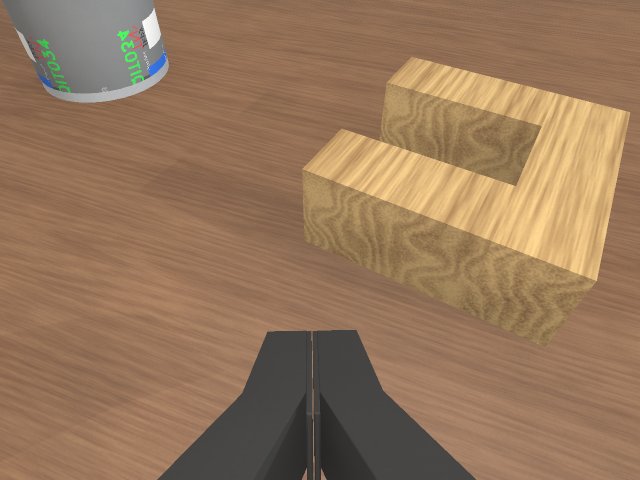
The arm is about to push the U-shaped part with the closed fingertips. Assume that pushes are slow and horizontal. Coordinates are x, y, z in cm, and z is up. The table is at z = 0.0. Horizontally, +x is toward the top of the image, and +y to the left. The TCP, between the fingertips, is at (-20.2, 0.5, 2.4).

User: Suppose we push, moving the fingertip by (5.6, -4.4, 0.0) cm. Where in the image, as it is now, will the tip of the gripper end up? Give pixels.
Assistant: (453, 198)

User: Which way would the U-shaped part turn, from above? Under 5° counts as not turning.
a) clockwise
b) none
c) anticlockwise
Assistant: b

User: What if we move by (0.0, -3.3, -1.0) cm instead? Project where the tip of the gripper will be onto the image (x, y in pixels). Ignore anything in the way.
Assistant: (446, 380)

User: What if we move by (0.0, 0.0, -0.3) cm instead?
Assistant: (312, 366)

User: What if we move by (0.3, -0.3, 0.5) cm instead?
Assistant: (324, 338)

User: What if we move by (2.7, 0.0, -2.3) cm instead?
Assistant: (313, 316)

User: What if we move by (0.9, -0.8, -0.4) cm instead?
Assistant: (346, 335)

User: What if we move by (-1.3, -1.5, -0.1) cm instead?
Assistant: (379, 421)

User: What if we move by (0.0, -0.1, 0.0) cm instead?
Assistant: (318, 361)
